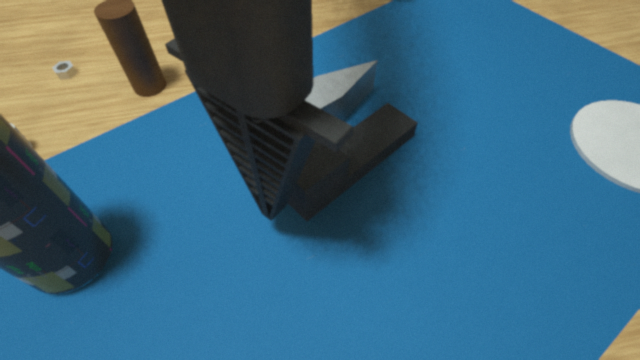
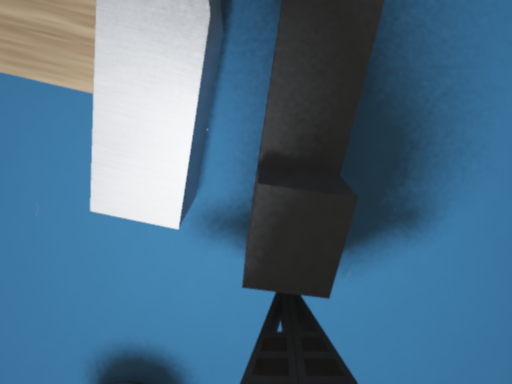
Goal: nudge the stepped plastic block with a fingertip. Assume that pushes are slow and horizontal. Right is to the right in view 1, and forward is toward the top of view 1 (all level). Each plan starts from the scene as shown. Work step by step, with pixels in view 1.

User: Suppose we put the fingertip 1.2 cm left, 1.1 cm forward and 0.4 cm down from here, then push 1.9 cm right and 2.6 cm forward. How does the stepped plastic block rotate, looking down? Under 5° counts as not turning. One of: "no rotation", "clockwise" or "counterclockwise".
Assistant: Center of mass: [339, 161]
Path: [258, 198] to [287, 168]
Looking along the push, its line passes 2.4 cm left of the center of mass.
Pushing on the left turns it clockwise.
Answer: clockwise

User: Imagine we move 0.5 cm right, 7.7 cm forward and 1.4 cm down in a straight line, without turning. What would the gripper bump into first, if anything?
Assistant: Path of the gripper's tip: [274, 209] to [288, 136]
Height above the table: 2.3 cm to 0.9 cm
After 1.2 cm, a finger hits the stepped plastic block at [293, 180].
Answer: The stepped plastic block

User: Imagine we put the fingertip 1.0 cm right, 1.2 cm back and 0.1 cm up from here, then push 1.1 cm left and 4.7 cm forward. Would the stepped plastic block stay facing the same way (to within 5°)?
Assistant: Center of mass: [339, 161]
Path: [288, 226] to [275, 166]
Looking along the push, its line passes 4.7 cm left of the center of mass.
Pushing on the left turns it clockwise.
Answer: No

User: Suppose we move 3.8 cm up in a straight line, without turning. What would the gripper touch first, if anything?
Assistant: Path of the gripper's tip: [274, 209] to [267, 174]
Height above the table: 2.3 cm to 6.1 cm
Nothing is in the way.
Answer: Nothing
